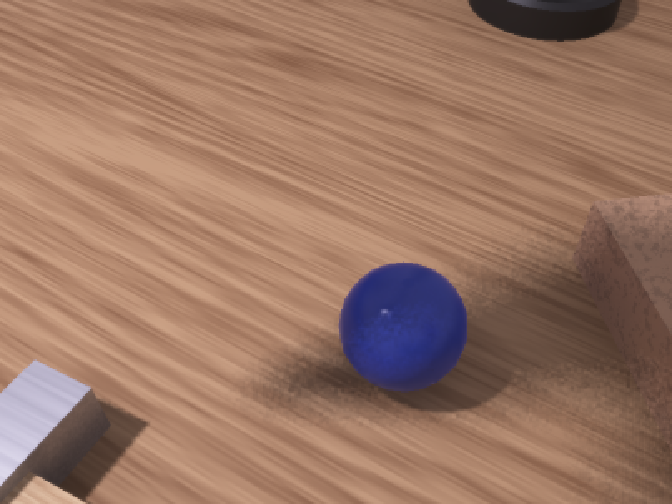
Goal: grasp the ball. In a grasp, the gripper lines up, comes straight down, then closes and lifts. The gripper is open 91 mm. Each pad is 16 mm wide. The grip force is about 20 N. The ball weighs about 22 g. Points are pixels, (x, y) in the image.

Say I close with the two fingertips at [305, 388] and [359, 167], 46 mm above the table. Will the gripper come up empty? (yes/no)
yes
